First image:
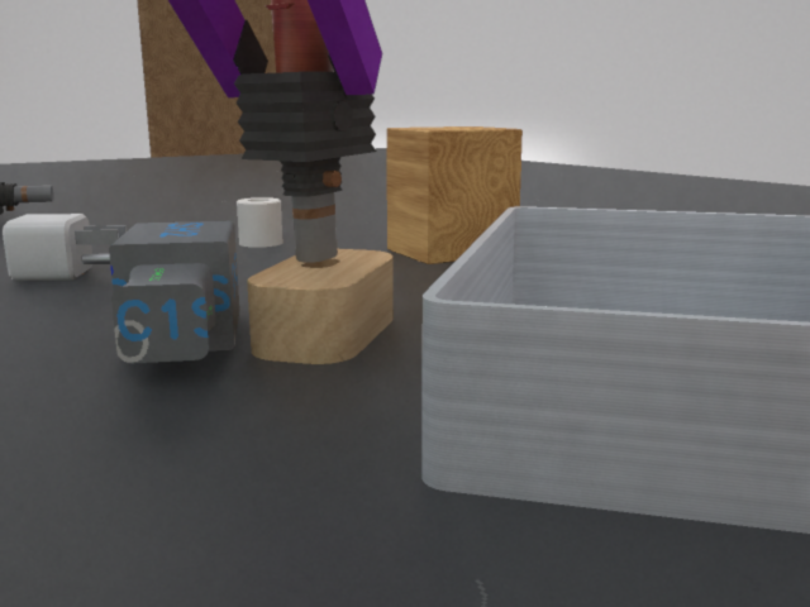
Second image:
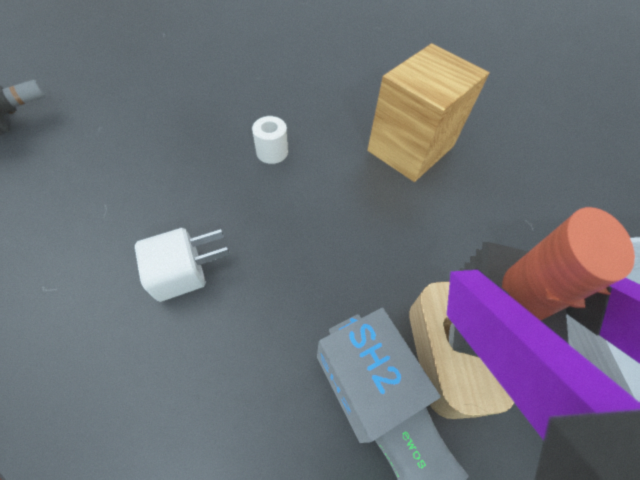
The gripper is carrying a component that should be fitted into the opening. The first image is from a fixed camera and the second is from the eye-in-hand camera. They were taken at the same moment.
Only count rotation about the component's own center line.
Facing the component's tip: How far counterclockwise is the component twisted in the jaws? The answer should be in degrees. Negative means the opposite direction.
+20

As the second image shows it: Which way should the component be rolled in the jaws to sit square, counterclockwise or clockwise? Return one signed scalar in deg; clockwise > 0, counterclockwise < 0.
-20

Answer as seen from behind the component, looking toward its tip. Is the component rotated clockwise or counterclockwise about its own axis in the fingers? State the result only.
clockwise

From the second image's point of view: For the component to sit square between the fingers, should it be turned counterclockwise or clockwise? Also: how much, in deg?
counterclockwise, 20°
